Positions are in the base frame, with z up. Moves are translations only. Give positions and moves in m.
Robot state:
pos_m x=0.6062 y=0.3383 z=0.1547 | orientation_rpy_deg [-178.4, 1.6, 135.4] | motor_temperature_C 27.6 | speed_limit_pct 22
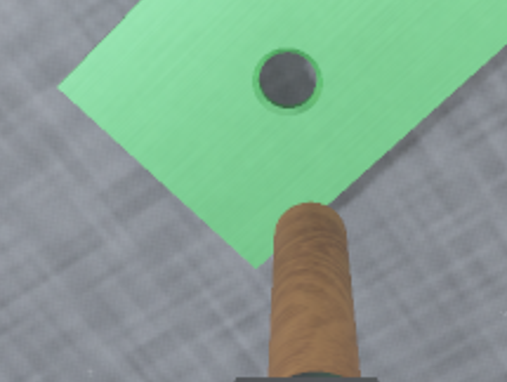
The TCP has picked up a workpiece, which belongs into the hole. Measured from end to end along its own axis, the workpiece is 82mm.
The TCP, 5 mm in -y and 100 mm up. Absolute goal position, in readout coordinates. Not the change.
x=0.6062 y=0.3333 z=0.2547
